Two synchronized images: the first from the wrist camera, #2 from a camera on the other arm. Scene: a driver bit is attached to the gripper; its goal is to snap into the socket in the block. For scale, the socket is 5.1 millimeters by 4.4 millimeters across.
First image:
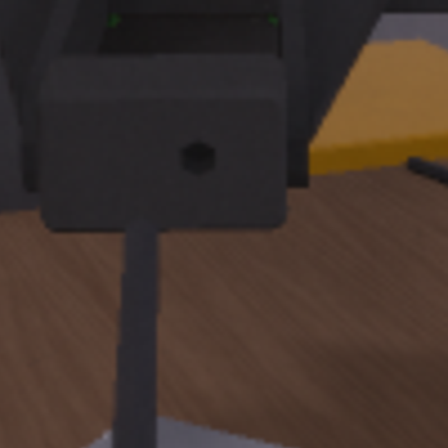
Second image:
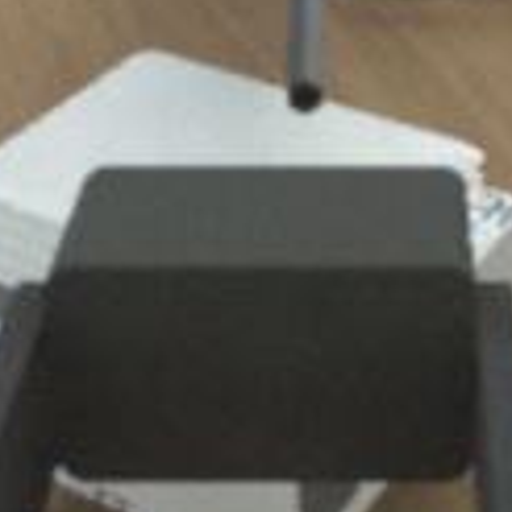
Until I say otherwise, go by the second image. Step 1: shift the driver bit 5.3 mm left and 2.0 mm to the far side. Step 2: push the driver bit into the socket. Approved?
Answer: No. Tilt the driver bit's rear end 2.5° right, pivoting on its leading end. Then make that move, and guide it straight in.
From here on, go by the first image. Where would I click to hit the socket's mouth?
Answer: [198, 158]
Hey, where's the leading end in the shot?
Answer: [141, 233]
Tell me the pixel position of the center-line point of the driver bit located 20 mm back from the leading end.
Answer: [138, 314]
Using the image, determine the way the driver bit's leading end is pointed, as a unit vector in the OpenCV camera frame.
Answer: [-0.09, -0.33, 0.94]
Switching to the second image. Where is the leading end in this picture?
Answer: [304, 98]
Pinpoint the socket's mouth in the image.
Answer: [223, 252]
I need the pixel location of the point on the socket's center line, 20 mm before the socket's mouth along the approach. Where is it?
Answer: [245, 139]
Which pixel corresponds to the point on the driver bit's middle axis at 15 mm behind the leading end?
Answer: [305, 39]
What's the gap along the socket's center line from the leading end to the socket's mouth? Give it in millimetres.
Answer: 26.7 mm
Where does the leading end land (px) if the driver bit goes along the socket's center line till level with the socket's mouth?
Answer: [287, 241]
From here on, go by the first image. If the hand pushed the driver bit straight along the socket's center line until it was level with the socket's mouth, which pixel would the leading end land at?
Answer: [155, 151]
